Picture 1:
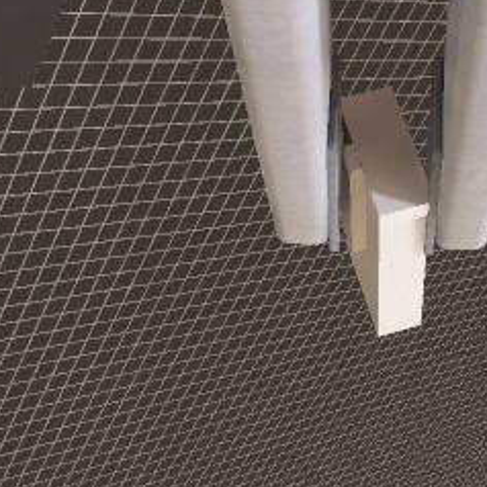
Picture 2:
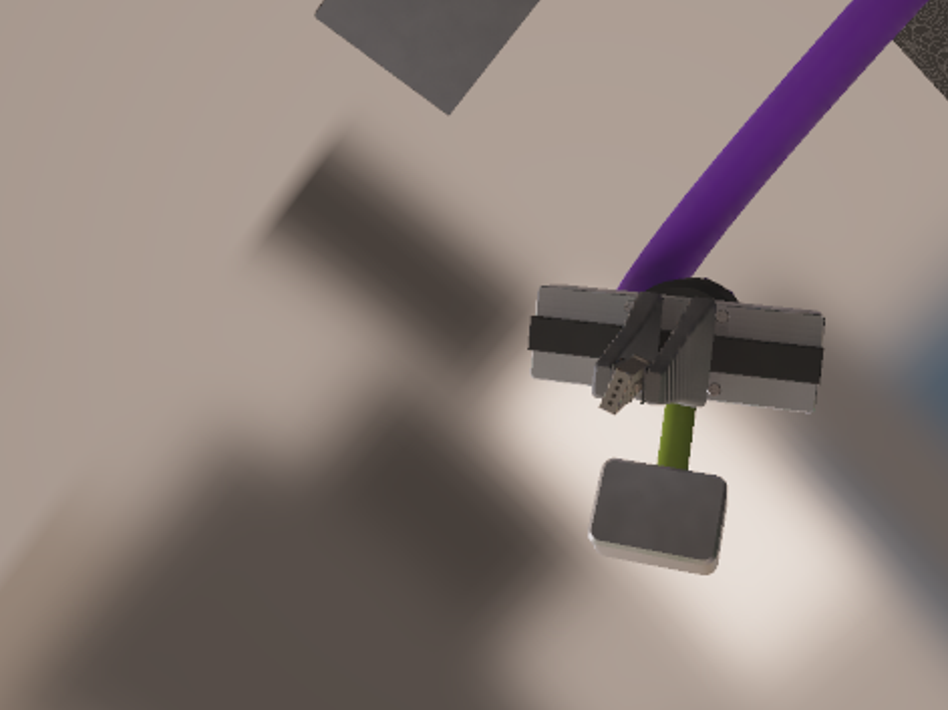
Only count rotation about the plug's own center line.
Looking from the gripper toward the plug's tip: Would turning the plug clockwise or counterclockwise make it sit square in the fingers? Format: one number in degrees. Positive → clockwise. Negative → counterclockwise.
19
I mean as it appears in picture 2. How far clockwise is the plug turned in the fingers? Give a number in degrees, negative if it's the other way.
19
